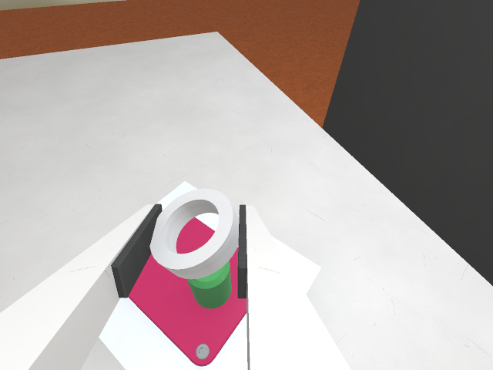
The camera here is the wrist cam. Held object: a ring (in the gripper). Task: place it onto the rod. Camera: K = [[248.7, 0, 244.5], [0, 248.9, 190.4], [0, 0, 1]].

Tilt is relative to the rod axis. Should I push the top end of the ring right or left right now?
Right
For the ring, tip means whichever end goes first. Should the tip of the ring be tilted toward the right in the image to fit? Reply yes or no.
no
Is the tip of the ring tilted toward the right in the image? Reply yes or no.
yes
